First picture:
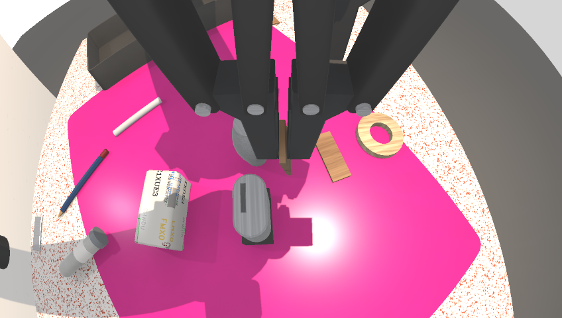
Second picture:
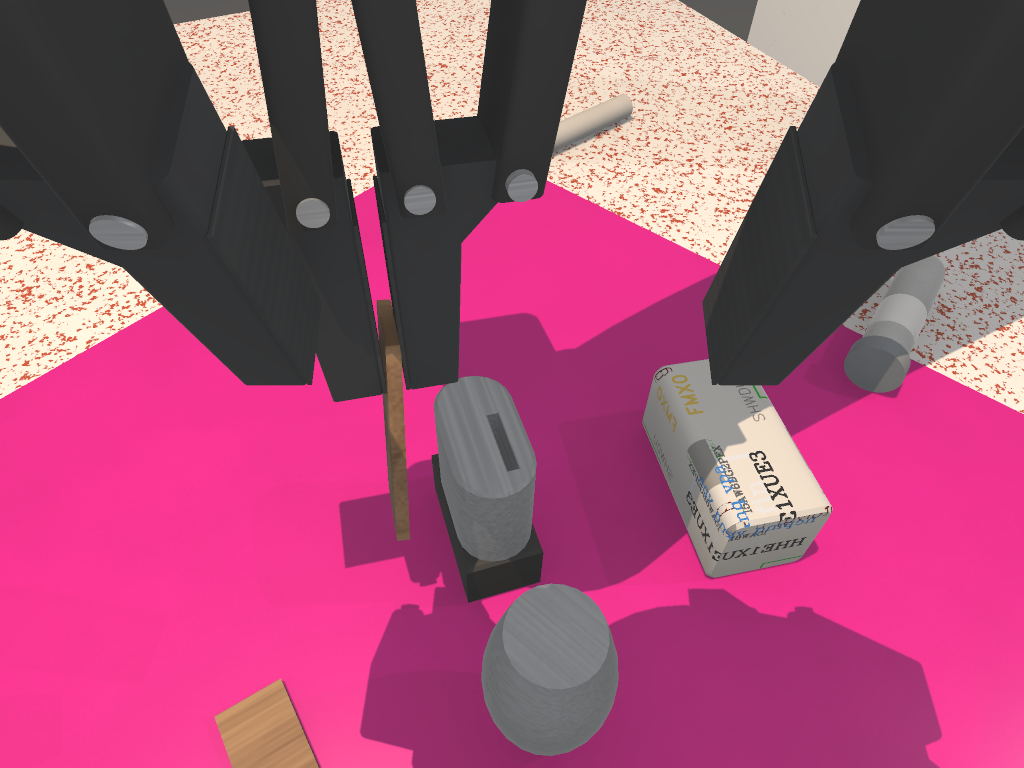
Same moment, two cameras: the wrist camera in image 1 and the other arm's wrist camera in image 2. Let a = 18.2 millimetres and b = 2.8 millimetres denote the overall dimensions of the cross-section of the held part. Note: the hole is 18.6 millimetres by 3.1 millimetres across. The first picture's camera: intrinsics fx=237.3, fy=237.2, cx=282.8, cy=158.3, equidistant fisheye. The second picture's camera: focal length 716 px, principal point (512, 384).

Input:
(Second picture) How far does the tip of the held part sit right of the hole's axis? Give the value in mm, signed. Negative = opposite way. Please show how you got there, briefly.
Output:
Lower end at (398, 511), hole at (502, 440)
Gap along the axis ≈ 9.5 mm
Pushed straight in, it lands at (402, 532)
Its miss has a component of 105.9 px left
Scale that way ≈ 4.1 px/mm
Offset = 105.9 / 4.1 = 25.8 mm
=> -25.8

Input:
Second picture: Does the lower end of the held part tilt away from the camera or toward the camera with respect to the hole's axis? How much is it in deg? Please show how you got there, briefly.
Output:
Lower end at (398, 511)
30 mm back along its center line: (392, 400)
If it were straight, that would be at (383, 429)
The difference has a component of 31.5 px away from the camera
At about 4.0 px/mm, that's 31.5 / 4.0 = 7.9 mm
Its tail end leans asin(7.9 / 30) = 15° that way, so its lower end points toward the camera
=> toward, 15°

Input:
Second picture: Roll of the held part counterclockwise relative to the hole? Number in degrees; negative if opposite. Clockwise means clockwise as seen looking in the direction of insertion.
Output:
-4

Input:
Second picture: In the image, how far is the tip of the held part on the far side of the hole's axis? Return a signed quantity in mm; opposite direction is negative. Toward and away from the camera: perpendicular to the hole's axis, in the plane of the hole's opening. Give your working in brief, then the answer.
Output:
The second picture: lower end at (398, 511), hole at (502, 440)
The first picture: lower end at (289, 160), hole at (243, 197)
Let g be the gap along the axis, d the offset away from the second picture's camera, and s the offset to the right in the second picture
s ≈ -25.9 mm
In the second picture it looks -16.0 mm out along the axis: 0.59 g + 0.8 d + 0.09 s = -16.0
In the first picture it looks 4.6 mm out along the axis: 0.31 g - 0.73 d + 0.61 s = 4.6
Solving: g = 9.3 mm, d = -24.0 mm
=> -24.0
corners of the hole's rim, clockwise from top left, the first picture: (240, 183), (245, 183), (246, 212), (240, 212)
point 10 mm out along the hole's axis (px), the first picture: (240, 192)
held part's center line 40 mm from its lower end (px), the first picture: (283, 145)
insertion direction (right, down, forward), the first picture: [0.00, 0.42, 0.91]
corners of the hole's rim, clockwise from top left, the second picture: (486, 414), (498, 412), (519, 467), (507, 470)
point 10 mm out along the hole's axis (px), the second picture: (502, 416)
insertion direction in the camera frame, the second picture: [-0.02, 0.65, 0.76]
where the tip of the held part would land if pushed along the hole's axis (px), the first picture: (289, 166)

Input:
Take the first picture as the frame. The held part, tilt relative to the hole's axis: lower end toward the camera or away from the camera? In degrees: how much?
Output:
away, 13°

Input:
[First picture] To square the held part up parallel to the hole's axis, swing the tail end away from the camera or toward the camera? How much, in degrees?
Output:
away, 13°
